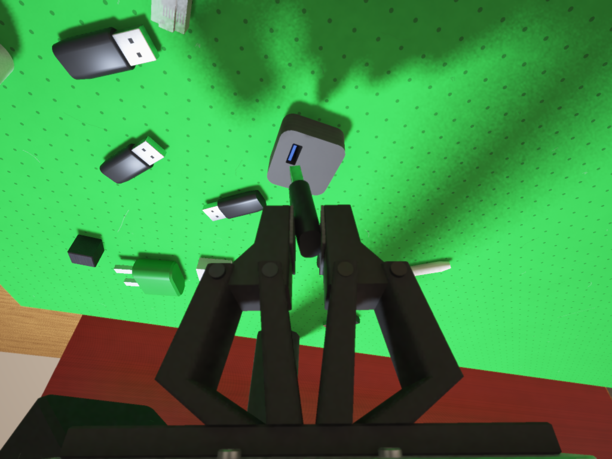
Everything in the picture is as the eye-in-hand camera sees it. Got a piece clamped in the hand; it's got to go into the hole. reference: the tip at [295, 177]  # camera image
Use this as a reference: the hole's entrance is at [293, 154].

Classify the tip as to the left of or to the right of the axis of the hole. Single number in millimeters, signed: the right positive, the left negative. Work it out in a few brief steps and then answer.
Tip at [295, 177], hole at [293, 154]
Gap along the axis ≈ 22.6 mm
Pushed straight in, it lands at [298, 144]
Its miss has a component of 3.1 px to the right
Scale that way ≈ 2.08 px/mm
Offset = 3.1 / 2.08 = 1.5 mm
So: 1.5

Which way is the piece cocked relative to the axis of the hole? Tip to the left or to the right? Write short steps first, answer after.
Tip at [295, 177]
30 mm back along its center line: [306, 226]
If it were straight, that would be at [290, 232]
The difference has a component of 14.8 px to the right
At about 2.73 px/mm, that's 14.8 / 2.73 = 5.4 mm
Its tail end leans asin(5.4 / 30) = 10° that way, so its tip points to the left
So: left

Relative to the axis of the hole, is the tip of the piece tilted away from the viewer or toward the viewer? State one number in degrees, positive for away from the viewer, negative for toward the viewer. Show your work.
Tip at [295, 177]
30 mm back along its center line: [306, 226]
If it were straight, that would be at [290, 232]
The difference has a component of 6.0 px toward the viewer
At about 1.7 px/mm, that's 6.0 / 1.7 = 3.5 mm
Its tail end leans asin(3.5 / 30) = 7° that way, so its tip points away from the viewer
So: 7

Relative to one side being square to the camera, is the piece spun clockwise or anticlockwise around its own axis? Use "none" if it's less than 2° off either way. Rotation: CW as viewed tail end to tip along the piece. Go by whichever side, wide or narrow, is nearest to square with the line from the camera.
clockwise

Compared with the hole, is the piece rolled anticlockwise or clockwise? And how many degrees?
anticlockwise, 20°

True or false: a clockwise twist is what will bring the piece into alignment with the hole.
True

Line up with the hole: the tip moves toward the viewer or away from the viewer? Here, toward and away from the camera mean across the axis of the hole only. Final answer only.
away

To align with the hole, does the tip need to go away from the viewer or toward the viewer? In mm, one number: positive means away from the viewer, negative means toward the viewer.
6.1

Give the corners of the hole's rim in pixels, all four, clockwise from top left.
[293, 143], [303, 146], [294, 165], [285, 162]

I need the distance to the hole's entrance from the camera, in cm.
15.7 cm

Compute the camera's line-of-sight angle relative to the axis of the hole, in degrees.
38°

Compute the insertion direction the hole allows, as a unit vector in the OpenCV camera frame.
[0.03, -0.78, 0.62]

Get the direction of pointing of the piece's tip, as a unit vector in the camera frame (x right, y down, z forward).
[-0.16, -0.71, 0.69]

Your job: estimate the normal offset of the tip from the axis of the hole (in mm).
6.2 mm
